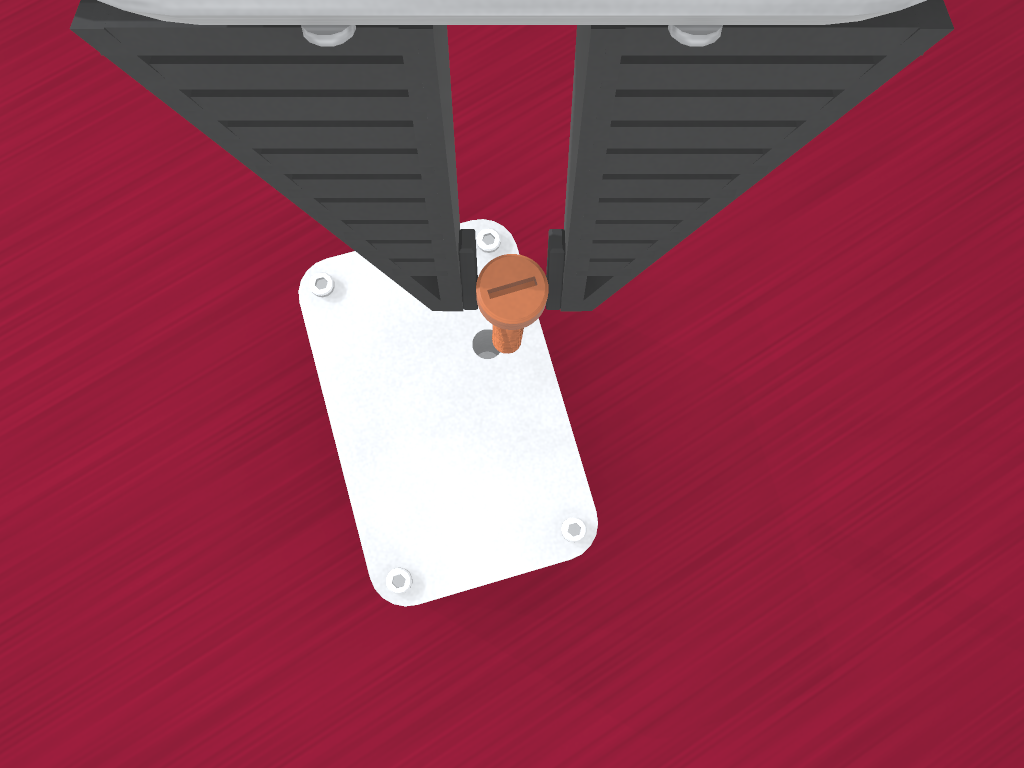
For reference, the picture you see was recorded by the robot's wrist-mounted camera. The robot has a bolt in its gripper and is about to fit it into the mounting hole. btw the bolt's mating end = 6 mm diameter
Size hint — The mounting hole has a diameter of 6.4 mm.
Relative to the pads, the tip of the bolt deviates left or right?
left

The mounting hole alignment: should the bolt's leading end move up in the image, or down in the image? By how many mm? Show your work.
Tip at (506, 339), mounting hole at (487, 344)
Gap along the axis ≈ 9.1 mm
Pushed straight in, it lands at (505, 349)
Its miss has a component of 4.9 px down in the image
Scale that way ≈ 4.69 px/mm
Offset = 4.9 / 4.69 = 1.0 mm
Final answer: up, 1.0 mm

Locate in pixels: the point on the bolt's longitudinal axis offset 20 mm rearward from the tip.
(509, 314)

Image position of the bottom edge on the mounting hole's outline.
(487, 359)

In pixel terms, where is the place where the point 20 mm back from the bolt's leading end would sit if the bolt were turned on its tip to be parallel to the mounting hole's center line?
(509, 314)
